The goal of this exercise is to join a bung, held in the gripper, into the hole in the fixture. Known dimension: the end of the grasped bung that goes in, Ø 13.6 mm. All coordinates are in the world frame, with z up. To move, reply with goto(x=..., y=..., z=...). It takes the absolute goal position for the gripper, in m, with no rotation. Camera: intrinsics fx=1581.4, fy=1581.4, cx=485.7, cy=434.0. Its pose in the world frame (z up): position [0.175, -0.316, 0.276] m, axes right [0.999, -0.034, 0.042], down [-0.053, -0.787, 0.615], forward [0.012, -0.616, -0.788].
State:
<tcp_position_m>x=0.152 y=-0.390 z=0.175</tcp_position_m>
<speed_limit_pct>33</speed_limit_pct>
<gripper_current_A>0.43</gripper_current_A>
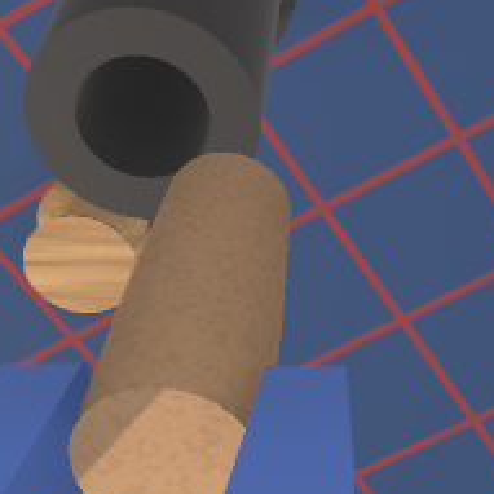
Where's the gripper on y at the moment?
-0.390 m

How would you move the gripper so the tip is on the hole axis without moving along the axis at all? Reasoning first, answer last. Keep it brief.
Now at x=0.152 y=-0.390 z=0.175
Move by x=-0.011 y=0.000 z=0.000
x: 0.152 - 0.011 = 0.141
y: -0.390 + 0.000 = -0.390
z: 0.175 + 0.000 = 0.175
Answer: goto(x=0.141, y=-0.390, z=0.175)

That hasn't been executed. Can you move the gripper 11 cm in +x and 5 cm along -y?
goto(x=0.262, y=-0.440, z=0.175)
